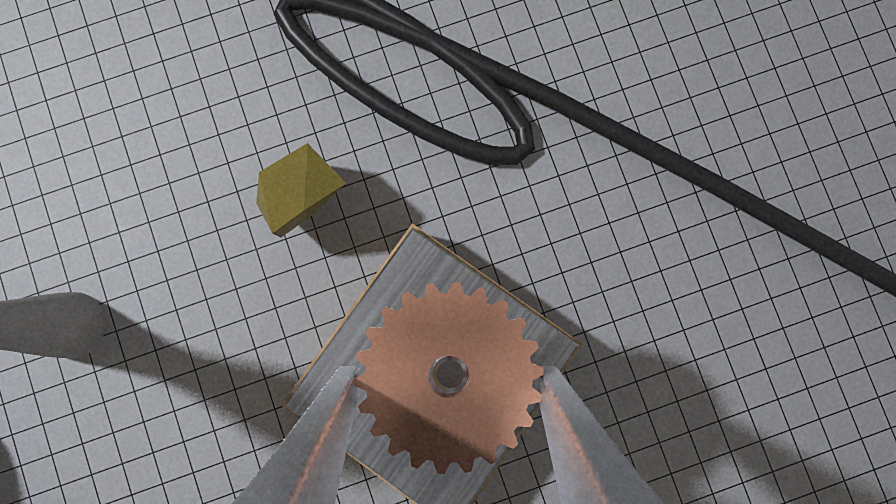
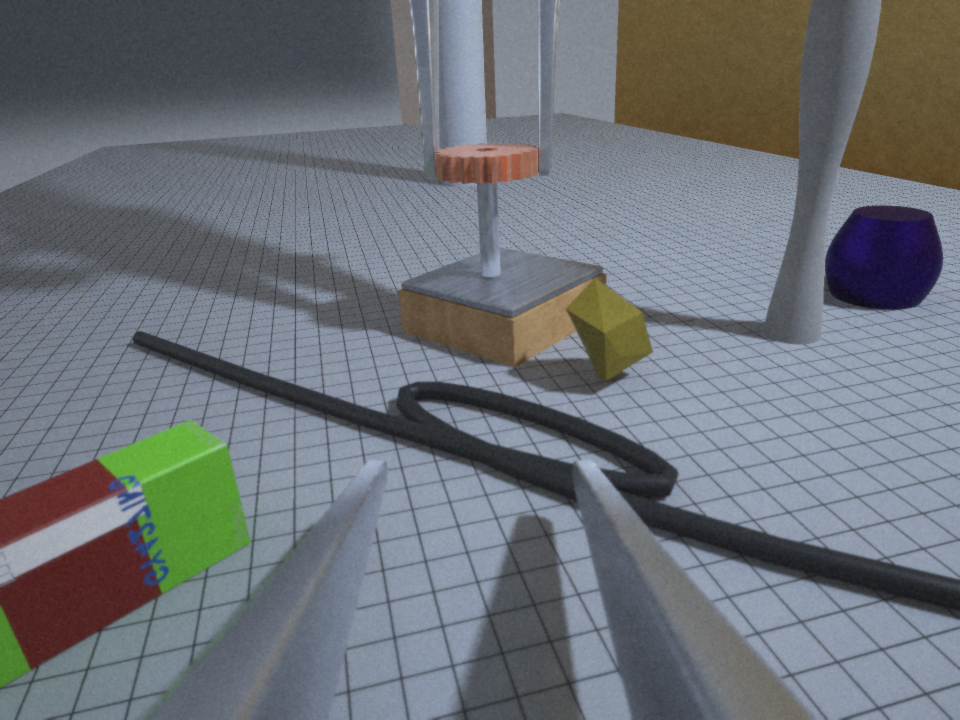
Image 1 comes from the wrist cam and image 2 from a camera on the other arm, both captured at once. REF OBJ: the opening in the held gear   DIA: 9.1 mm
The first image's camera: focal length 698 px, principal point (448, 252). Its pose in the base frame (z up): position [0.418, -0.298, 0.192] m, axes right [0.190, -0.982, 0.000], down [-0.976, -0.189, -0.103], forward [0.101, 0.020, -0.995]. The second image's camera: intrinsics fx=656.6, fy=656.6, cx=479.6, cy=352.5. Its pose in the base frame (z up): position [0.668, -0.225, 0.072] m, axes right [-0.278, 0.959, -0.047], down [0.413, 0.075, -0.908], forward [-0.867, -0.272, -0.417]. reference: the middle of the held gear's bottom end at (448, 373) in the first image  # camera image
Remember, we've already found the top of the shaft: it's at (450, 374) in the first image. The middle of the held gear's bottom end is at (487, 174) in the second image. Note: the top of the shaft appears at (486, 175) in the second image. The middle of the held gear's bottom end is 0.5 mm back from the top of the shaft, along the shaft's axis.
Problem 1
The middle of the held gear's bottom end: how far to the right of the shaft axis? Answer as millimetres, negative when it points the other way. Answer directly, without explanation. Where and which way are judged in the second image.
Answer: 0.3

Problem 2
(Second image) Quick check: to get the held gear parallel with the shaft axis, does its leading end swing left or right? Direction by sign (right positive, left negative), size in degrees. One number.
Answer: 0

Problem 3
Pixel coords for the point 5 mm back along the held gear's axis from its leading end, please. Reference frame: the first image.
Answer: (448, 375)

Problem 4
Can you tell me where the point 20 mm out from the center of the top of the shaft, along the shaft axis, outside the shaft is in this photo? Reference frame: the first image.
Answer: (450, 381)

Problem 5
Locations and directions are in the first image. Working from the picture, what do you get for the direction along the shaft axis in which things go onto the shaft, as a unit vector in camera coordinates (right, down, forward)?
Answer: [0.00, 0.10, 0.99]

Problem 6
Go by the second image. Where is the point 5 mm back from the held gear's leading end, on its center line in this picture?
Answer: (486, 161)

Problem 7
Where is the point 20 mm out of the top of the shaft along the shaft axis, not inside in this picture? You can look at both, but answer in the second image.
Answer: (484, 123)

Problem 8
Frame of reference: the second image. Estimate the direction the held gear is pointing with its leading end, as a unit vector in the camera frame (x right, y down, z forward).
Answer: [0.05, 0.91, 0.42]

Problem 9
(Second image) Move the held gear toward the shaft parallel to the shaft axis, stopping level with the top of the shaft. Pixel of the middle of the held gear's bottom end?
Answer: (487, 175)

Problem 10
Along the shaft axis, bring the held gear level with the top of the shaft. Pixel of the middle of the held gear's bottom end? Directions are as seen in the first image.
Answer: (448, 373)
